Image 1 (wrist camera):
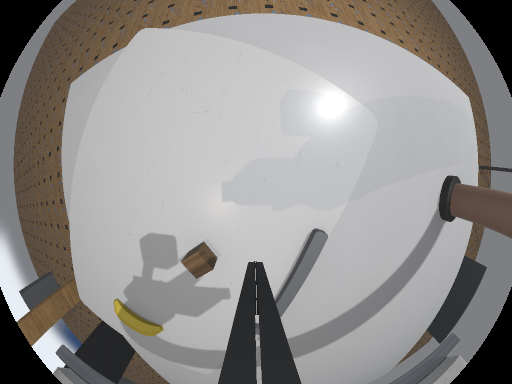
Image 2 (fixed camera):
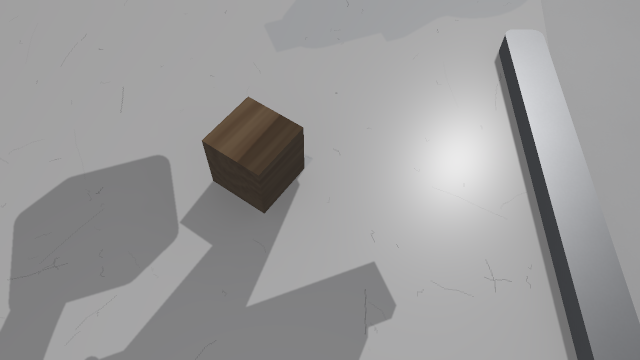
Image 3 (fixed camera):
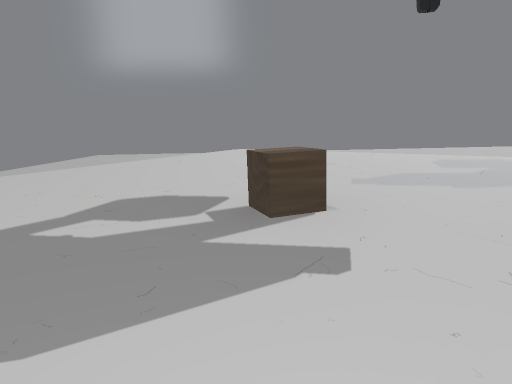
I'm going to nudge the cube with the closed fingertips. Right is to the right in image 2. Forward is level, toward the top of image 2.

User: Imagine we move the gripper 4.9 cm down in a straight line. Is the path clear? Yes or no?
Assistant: Yes
